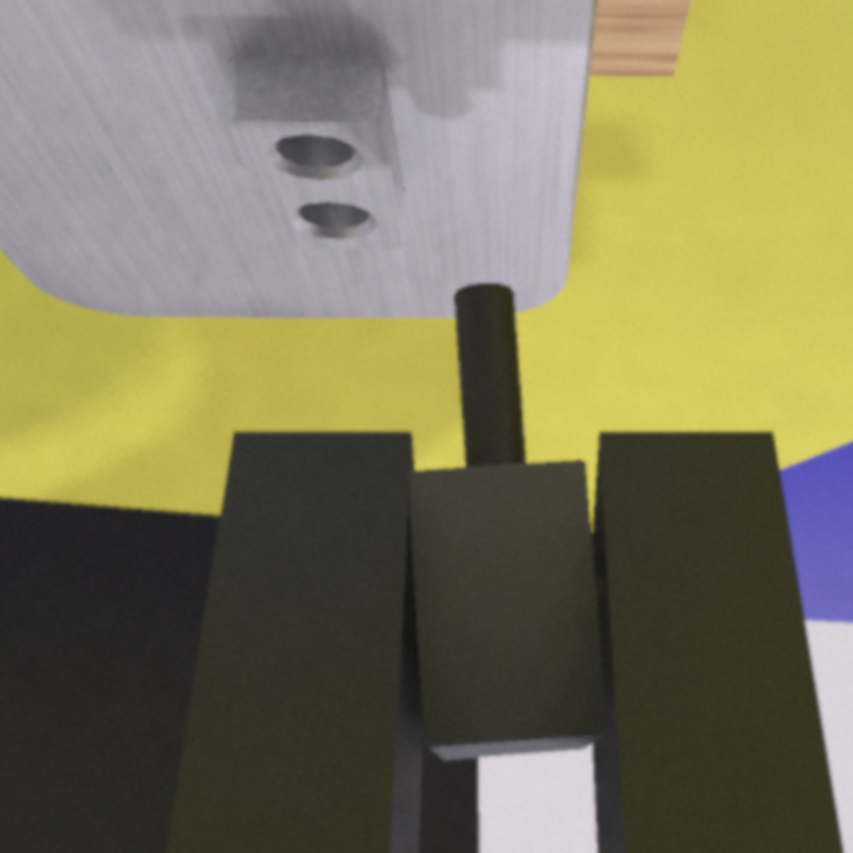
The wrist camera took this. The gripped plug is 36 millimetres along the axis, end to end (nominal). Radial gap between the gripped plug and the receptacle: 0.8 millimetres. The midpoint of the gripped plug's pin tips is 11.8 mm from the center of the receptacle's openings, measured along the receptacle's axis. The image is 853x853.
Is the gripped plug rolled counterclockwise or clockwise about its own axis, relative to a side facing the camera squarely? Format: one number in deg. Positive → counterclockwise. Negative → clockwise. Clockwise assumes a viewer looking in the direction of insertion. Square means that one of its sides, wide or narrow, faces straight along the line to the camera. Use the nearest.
0

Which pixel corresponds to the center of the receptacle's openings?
(324, 191)

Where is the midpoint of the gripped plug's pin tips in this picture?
(485, 320)

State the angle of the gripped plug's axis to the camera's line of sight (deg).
70°

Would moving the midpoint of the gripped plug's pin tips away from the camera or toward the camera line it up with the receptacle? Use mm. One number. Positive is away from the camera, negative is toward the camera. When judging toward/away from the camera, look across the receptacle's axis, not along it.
2.1

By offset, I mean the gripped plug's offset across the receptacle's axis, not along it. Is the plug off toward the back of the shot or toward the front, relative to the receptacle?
Toward the front

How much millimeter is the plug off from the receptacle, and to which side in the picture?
13.4 mm to the right

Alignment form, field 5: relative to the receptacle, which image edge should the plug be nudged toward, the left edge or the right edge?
Left edge

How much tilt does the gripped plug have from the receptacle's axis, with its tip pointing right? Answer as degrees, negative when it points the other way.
-4

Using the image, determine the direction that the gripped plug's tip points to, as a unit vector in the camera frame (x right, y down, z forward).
[-0.08, -0.99, 0.13]
